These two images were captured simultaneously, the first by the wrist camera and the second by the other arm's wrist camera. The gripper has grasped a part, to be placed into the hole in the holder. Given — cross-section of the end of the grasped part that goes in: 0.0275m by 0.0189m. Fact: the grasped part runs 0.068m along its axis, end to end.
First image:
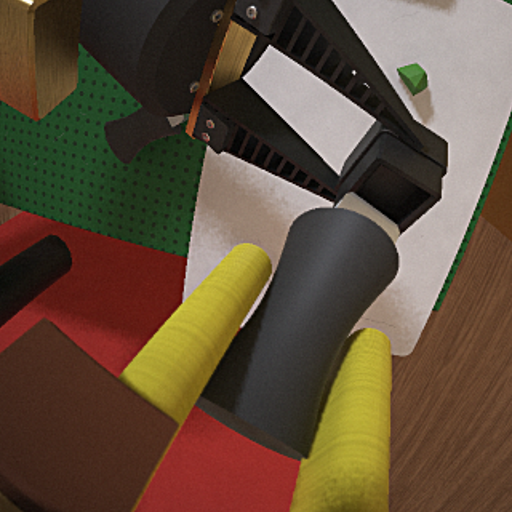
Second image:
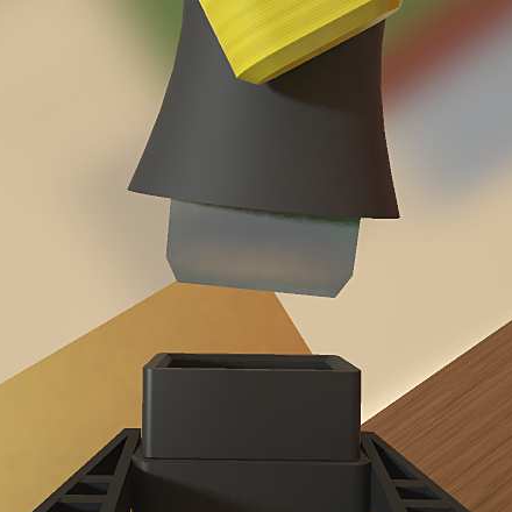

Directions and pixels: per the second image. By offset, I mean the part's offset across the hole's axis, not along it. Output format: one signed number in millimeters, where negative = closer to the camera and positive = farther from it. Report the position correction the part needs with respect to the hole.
7.2
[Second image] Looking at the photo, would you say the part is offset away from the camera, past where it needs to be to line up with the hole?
No
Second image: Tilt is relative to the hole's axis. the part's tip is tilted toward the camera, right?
no
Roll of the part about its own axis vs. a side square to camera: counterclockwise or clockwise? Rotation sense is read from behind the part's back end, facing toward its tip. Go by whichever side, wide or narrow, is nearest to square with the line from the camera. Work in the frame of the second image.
Counterclockwise
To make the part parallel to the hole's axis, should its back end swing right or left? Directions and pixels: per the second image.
Left
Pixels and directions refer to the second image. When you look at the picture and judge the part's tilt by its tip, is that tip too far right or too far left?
The tip is too far left.
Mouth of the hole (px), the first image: (383, 206)
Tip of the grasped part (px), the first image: (356, 226)
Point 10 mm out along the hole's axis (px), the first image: (378, 228)
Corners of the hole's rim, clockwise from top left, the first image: (380, 166), (431, 197), (384, 239), (339, 214)
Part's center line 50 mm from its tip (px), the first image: (276, 364)
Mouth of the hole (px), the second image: (249, 361)
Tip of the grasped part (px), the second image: (254, 280)
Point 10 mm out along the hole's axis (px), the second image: (250, 302)
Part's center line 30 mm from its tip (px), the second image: (275, 87)
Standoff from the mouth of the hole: 13.7 mm
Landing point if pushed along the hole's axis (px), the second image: (253, 366)
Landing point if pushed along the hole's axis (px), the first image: (364, 196)
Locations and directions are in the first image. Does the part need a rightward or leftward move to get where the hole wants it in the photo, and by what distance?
Rightward, 6.8 mm
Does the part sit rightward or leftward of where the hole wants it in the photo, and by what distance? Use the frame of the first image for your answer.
Leftward, 6.8 mm
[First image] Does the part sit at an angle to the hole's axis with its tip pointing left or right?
Right
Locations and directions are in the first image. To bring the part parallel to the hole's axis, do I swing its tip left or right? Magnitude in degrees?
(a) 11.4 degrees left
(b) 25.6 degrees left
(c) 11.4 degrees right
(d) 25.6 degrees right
a
